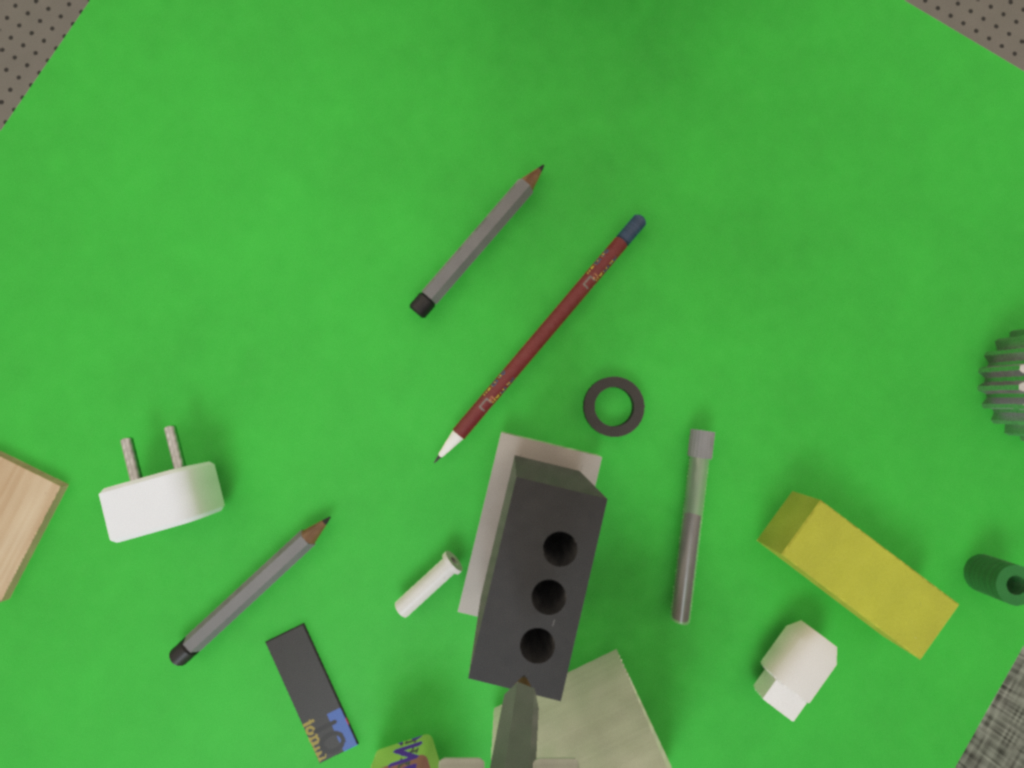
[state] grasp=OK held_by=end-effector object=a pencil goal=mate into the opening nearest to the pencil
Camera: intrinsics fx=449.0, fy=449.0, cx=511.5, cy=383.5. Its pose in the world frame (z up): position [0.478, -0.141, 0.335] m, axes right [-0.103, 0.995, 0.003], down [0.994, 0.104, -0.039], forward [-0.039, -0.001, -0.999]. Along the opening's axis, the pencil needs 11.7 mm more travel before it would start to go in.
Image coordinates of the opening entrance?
(537, 645)
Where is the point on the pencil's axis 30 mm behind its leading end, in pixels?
(516, 744)
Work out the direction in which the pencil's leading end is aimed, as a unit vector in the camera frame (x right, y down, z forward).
[0.08, 0.16, 0.98]
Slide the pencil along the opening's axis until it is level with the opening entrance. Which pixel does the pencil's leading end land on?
(523, 653)
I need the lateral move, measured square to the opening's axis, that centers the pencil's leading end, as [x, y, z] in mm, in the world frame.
[-2.7, 4.1, 0.0]
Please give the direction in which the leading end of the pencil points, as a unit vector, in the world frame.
[0.12, 0.10, -0.99]
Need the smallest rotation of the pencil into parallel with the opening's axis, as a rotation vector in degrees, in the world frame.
[-6, 7, 0]
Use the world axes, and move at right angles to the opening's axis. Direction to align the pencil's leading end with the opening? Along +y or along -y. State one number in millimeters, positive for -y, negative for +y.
-4.1
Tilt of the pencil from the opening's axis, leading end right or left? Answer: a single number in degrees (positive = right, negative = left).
4
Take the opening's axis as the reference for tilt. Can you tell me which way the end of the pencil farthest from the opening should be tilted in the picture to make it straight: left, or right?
Right
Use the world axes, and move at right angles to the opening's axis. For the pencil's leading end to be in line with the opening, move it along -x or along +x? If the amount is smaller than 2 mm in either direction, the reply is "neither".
-x
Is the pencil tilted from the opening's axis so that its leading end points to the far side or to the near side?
far side
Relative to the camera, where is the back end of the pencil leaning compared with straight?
Toward the camera
